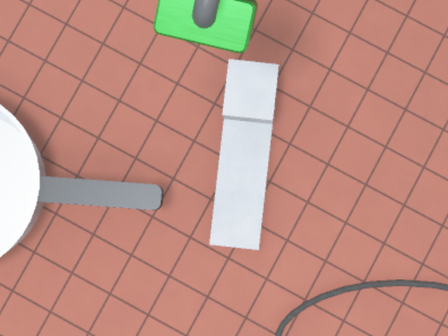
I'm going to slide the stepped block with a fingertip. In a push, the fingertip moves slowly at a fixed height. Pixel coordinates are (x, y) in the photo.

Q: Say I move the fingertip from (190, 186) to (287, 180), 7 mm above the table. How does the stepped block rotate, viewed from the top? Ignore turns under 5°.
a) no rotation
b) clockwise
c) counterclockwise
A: c
